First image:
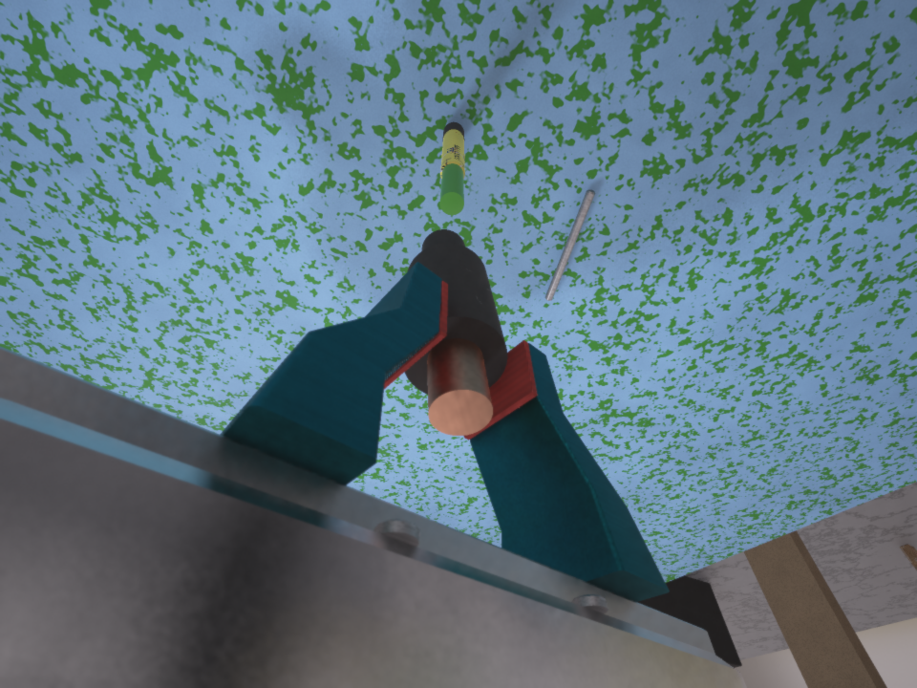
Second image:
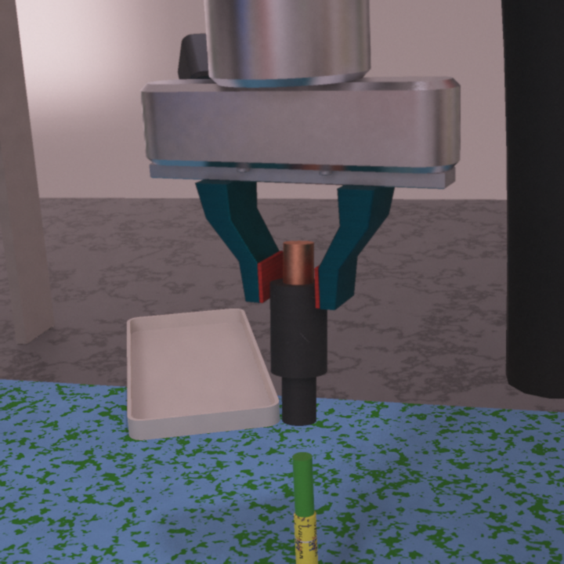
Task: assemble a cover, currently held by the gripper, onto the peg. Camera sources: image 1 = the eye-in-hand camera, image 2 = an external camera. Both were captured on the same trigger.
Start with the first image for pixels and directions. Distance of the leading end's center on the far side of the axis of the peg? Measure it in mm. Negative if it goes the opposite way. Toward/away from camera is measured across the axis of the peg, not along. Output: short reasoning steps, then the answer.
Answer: The first image: leading end at [443, 249], peg at [452, 203]
The second image: leading end at [299, 420], peg at [302, 456]
Let g be the gap along the axis, d the offset away from the first image's camera, and s the offset to the right in the first image
s ≈ -2.2 mm
In the first image it looks 14.1 mm out along the axis: 0.41 g + 0.91 d + 0.02 s = 14.1
In the second image it looks 14.2 mm out along the axis: 0.89 g - 0.43 d + 0.1 s = 14.2
Solving: g = 19.5 mm, d = 6.8 mm
Answer: 6.8
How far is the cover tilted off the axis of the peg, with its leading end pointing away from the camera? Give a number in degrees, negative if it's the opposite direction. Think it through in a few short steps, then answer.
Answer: If it were straight, the cover would be seen about 30° from end-on
It's seen about 24° from end-on
Its tail end leans 30 - 24 = 6° toward the camera, so its leading end points away from the camera
Answer: 6
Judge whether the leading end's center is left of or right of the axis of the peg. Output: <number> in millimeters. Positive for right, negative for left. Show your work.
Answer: Leading end at [443, 249], peg at [452, 203]
Gap along the axis ≈ 19.3 mm
Pushed straight on, it lands at [445, 221]
Its miss has a component of 6.3 px left
Scale that way ≈ 2.88 px/mm
Offset = 6.3 / 2.88 = 2.2 mm
Answer: -2.2
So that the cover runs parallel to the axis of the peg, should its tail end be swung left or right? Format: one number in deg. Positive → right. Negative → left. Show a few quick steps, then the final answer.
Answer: Leading end at [443, 249]
50 mm back along its center line: [453, 342]
If it were straight, that would be at [438, 359]
The difference has a component of 14.3 px right
At about 4.33 px/mm, that's 14.3 / 4.33 = 3.3 mm
Its tail end leans asin(3.3 / 50) = 4° that way, so its leading end points left
Answer: -4
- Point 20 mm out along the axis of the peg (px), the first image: [451, 232]
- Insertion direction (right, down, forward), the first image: [0.00, -0.67, 0.74]
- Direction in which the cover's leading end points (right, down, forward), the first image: [-0.07, -0.59, 0.80]
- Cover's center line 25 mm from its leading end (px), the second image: [298, 360]
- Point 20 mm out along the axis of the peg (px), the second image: [300, 412]
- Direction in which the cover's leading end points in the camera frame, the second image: [0.01, 0.99, 0.17]
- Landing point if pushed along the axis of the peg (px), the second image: [301, 464]
